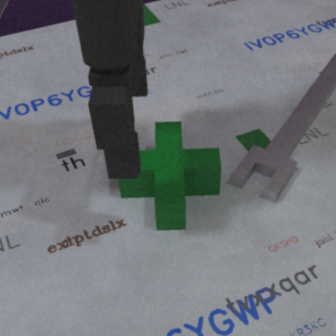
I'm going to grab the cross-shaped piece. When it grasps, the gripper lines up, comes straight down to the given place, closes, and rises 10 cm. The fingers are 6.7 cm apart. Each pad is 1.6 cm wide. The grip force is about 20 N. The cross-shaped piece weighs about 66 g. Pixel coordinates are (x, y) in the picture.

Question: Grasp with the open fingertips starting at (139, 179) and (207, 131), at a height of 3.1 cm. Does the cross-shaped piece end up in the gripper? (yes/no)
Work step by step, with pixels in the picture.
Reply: Way in: clear.
Between the pads: nothing. They close 0.3 cm short of it.
Answer: no
